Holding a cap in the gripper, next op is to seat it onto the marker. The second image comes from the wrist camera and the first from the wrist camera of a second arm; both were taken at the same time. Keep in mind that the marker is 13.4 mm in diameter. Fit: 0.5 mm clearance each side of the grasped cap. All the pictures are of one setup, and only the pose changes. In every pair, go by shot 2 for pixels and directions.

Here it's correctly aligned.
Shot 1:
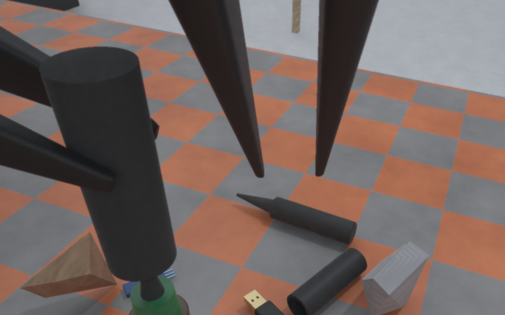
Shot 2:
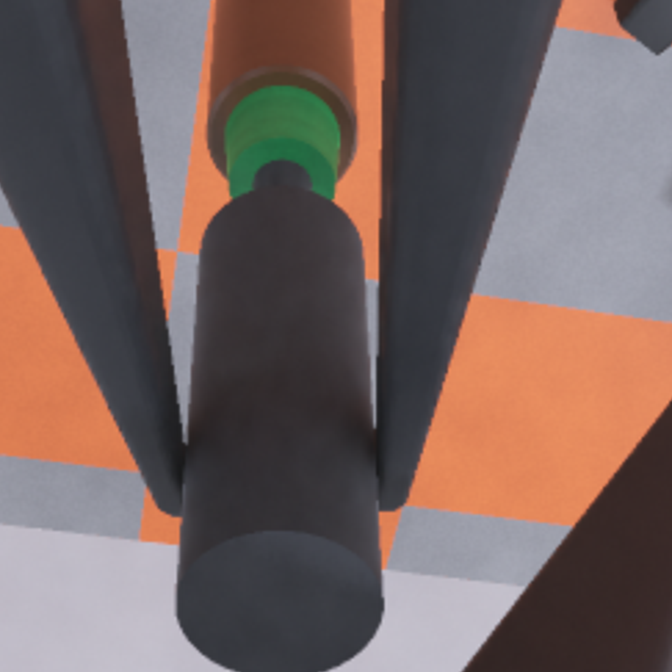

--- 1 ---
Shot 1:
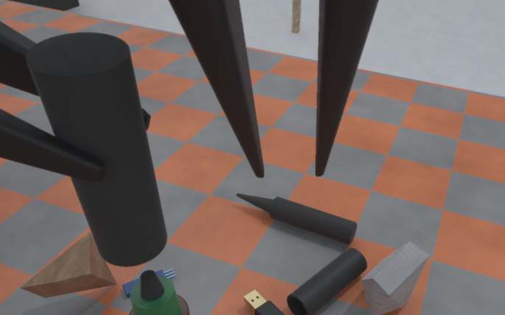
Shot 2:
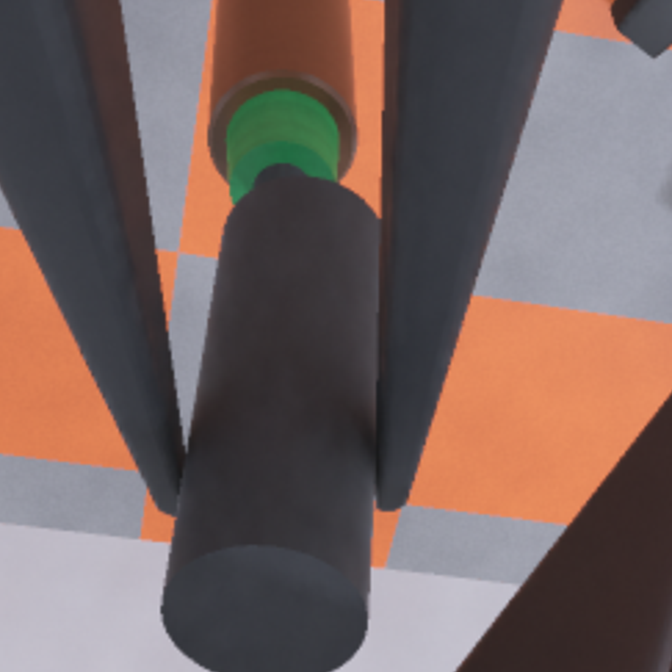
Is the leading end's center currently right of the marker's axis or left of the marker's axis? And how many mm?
2.4 mm right

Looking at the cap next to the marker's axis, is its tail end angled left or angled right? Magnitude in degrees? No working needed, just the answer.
4 degrees left

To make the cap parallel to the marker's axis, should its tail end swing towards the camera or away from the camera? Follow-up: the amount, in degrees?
3 degrees towards

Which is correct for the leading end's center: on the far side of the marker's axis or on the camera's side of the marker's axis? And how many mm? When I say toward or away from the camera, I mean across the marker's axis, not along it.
3.4 mm to the camera's side
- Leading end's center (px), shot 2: [304, 245]
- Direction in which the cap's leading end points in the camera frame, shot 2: [0.05, -0.74, 0.67]

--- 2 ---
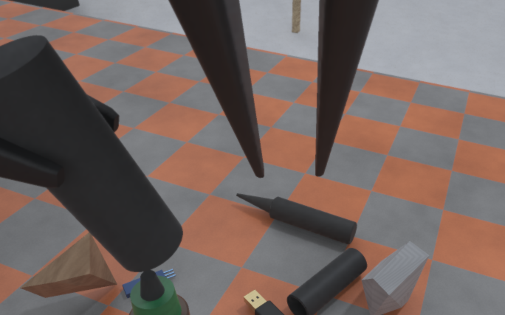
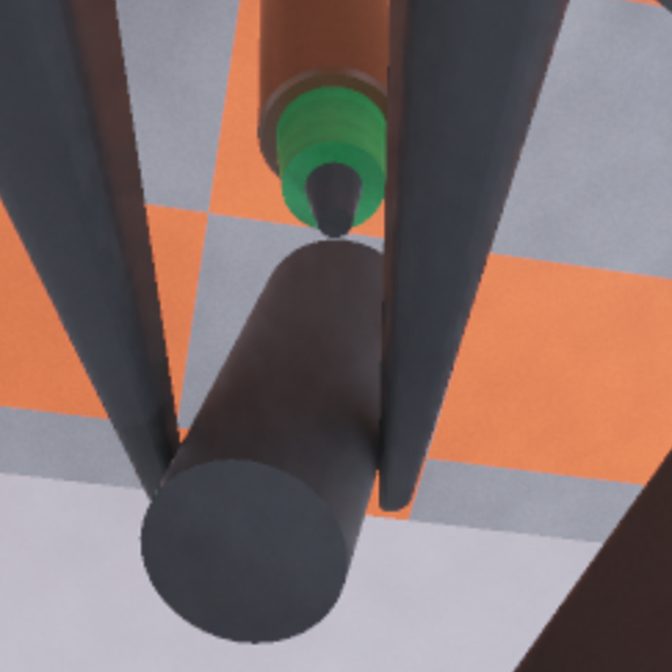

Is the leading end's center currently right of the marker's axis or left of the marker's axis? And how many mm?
0.2 mm right

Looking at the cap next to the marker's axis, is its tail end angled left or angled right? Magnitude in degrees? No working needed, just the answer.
9 degrees left

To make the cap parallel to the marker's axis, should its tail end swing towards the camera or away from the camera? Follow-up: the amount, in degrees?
16 degrees away

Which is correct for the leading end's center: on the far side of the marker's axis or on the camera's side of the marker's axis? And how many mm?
3.3 mm to the far side
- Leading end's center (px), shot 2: [340, 315]
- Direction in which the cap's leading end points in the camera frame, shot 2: [0.15, -0.52, 0.84]
